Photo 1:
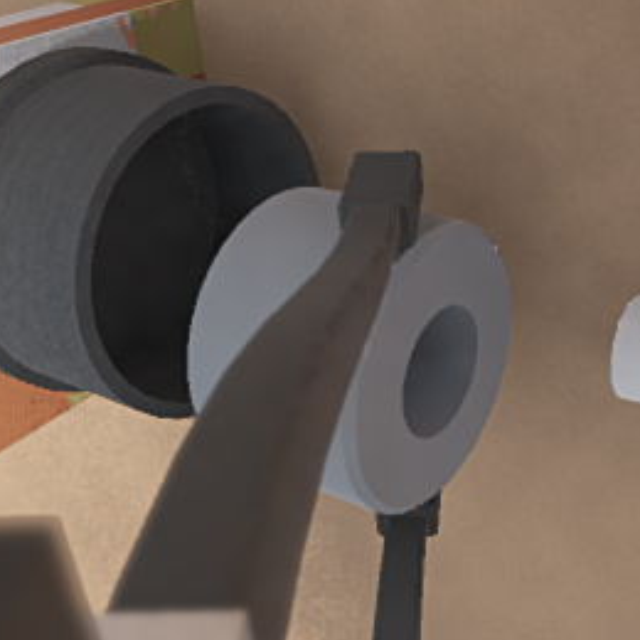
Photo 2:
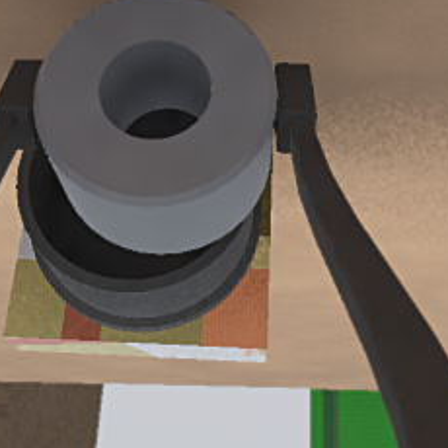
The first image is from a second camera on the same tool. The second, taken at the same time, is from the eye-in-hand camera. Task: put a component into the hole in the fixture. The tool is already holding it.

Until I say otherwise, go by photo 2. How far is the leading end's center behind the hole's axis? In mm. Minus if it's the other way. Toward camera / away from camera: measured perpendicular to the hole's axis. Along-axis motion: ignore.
-2.8
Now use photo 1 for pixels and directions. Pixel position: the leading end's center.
[291, 325]
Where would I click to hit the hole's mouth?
[215, 256]
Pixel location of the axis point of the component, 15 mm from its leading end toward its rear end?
[381, 352]
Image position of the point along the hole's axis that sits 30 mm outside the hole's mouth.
[392, 306]
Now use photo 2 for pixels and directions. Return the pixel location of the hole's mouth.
[136, 172]
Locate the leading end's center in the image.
[166, 151]
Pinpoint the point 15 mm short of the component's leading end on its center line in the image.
[159, 114]
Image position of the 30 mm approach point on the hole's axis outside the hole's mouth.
[117, 103]
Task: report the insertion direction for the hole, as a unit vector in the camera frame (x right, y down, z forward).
[-0.01, 0.48, 0.88]
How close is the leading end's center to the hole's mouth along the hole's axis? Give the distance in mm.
13.3 mm
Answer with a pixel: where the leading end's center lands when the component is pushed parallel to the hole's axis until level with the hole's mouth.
[170, 178]
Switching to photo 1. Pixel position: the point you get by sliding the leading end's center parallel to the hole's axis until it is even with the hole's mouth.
[218, 302]
